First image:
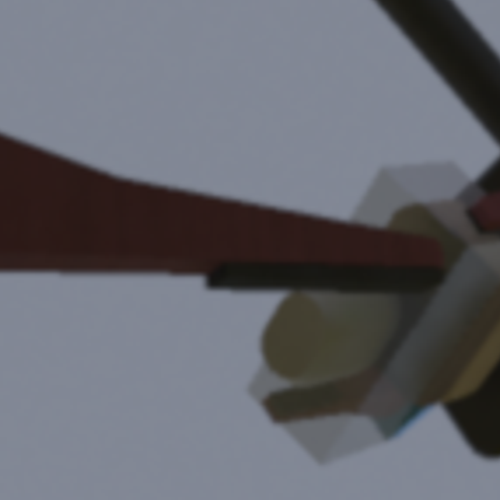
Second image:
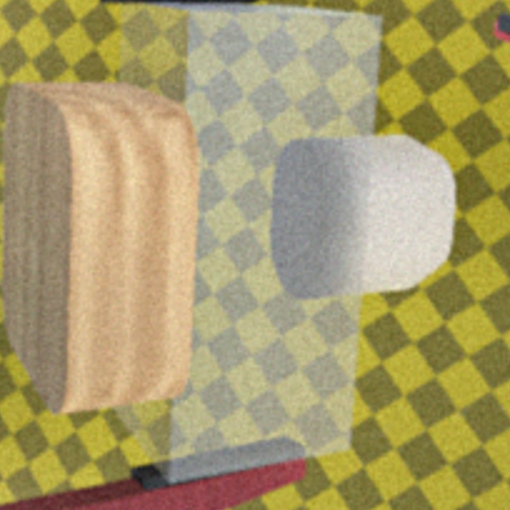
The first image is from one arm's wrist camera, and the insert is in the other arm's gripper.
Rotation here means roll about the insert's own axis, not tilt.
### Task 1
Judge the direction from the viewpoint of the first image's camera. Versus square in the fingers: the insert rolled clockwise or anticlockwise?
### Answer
Anticlockwise
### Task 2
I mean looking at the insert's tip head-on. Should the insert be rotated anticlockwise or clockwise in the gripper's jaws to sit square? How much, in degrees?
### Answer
13° clockwise
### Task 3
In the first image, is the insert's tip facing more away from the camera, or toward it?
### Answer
Toward
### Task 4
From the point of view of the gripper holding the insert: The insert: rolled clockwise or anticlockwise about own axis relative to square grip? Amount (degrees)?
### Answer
13° clockwise
